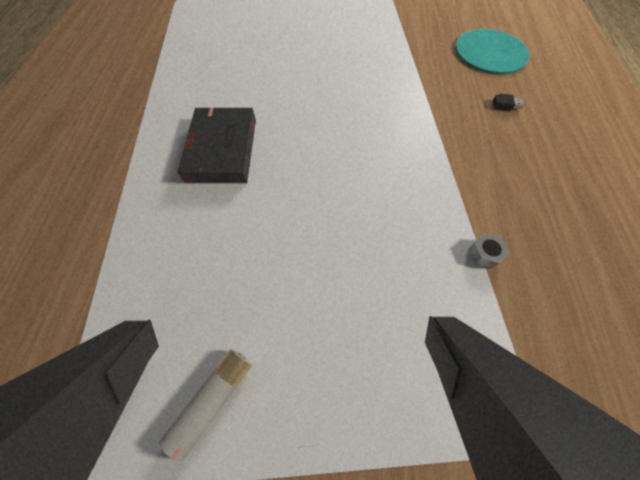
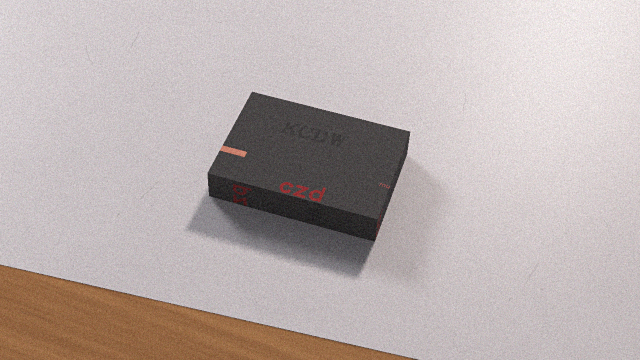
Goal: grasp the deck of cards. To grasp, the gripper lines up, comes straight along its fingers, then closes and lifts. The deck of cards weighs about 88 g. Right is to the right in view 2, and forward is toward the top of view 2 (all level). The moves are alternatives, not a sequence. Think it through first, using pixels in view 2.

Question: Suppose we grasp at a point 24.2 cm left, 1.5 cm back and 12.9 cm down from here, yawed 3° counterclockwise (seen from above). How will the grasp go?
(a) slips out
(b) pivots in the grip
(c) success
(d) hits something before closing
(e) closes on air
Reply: Open fingertips: (274, 205) and (318, 86)
Their height above the table: 1.2 cm
Way in: clear.
The fingers overlap it by 1.7 cm from their tips.
Width at the pads: 6.5 cm
Once gripped, the pads press on it head-on.
Weight: about 88 g
Center of mass: (310, 163)
The pads can hold that.
Answer: c

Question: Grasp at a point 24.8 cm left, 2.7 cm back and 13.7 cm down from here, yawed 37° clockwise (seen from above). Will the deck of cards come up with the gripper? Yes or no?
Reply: Open fingertips: (211, 207) and (352, 135)
Their height above the table: 0.3 cm
Way in: a finger hits the deck of cards at (384, 145).
Answer: No

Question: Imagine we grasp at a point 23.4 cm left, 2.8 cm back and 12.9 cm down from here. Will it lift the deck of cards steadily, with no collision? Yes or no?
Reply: Open fingertips: (282, 225) and (335, 103)
Their height above the table: 1.2 cm
Way in: clear.
The fingers overlap it by 1.7 cm from their tips.
Width at the pads: 6.5 cm
Once gripped, the pads press on it head-on.
Weight: about 88 g
Center of mass: (310, 163)
The pads can hold that.
Answer: Yes

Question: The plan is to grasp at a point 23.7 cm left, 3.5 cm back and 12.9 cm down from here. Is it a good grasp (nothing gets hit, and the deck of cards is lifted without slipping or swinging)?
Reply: Open fingertips: (277, 235) and (331, 112)
Their height above the table: 1.1 cm
Way in: clear.
The fingers overlap it by 1.8 cm from their tips.
Width at the pads: 6.5 cm
Once gripped, the pads press on it head-on.
Weight: about 88 g
Center of mass: (310, 163)
The pads can hold that.
Answer: Yes

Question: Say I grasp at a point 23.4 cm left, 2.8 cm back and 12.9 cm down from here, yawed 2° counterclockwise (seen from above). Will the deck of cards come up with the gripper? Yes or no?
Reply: Open fingertips: (286, 225) and (333, 102)
Their height above the table: 1.2 cm
Way in: clear.
The fingers overlap it by 1.7 cm from their tips.
Width at the pads: 6.5 cm
Once gripped, the pads press on it head-on.
Weight: about 88 g
Center of mass: (310, 163)
The pads can hold that.
Answer: Yes
